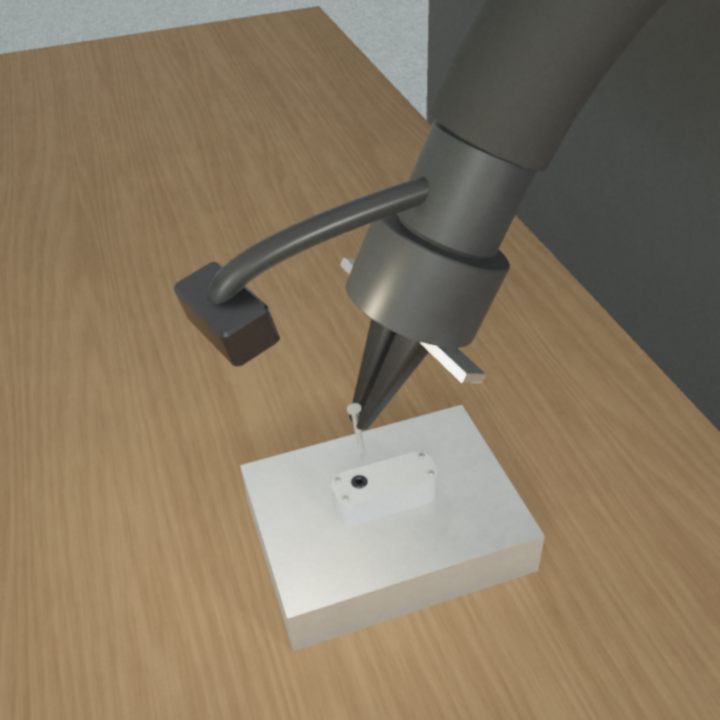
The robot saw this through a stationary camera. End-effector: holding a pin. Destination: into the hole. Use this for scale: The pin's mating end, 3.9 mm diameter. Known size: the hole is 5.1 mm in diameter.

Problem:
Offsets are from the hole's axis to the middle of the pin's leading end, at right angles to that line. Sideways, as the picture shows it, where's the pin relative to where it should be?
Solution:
Too far right

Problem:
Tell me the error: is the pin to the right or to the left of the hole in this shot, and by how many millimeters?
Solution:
To the right, 3.4 millimeters

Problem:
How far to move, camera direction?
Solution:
1.6 mm toward the camera.

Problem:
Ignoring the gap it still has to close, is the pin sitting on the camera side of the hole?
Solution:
No

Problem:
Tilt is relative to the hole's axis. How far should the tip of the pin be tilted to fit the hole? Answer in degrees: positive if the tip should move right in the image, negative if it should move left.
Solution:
-5°
